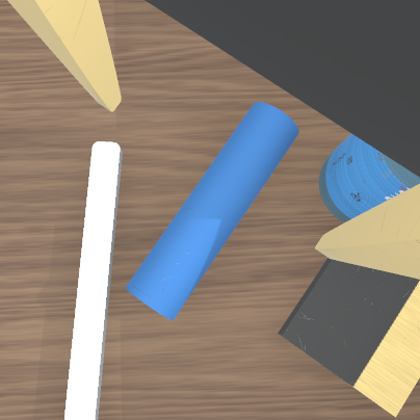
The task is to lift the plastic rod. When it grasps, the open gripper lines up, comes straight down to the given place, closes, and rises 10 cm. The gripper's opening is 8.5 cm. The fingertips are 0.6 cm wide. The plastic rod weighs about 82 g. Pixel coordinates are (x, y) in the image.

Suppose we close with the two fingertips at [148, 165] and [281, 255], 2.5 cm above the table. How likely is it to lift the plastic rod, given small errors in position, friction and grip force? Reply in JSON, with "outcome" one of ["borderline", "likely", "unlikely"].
{"outcome": "borderline"}
